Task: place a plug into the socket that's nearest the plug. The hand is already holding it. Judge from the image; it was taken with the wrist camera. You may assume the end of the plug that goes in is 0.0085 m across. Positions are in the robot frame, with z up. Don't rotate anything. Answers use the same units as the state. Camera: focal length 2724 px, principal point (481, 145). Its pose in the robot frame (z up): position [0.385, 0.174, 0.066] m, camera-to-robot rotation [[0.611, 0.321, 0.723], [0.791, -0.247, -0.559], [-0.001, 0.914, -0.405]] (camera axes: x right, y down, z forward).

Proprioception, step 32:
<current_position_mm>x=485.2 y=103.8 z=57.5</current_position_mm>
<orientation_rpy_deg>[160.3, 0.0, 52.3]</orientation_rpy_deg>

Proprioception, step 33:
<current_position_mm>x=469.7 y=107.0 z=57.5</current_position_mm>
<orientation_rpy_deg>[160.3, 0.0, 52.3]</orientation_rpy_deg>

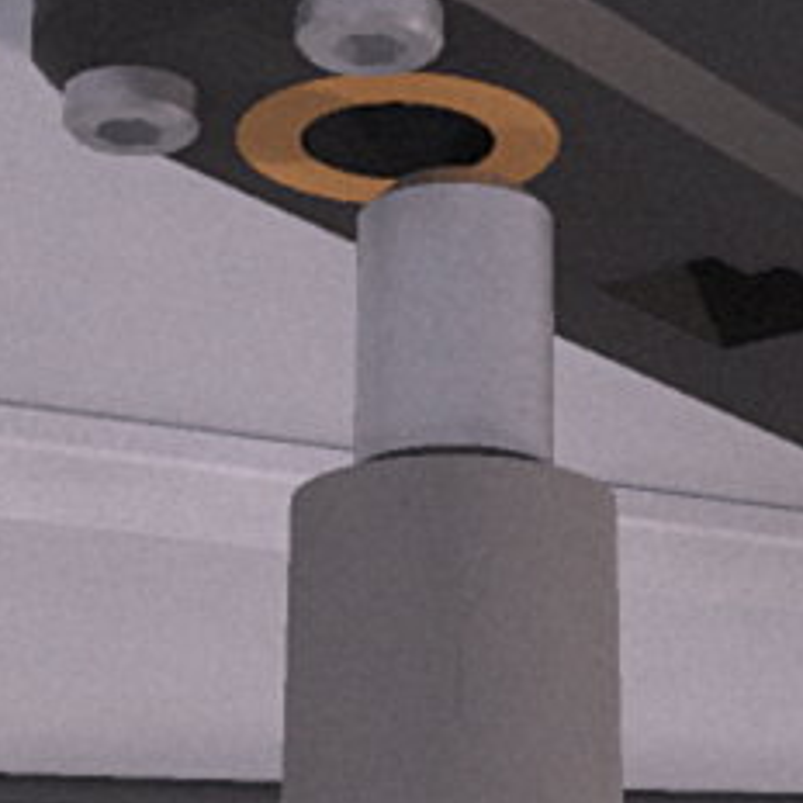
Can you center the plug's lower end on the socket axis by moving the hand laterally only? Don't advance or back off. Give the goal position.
x=469.9 y=103.6 z=57.5

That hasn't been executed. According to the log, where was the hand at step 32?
x=485.2 y=103.8 z=57.5

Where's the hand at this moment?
x=469.7 y=107.0 z=57.5

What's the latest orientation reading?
[160.3, 0.0, 52.3]
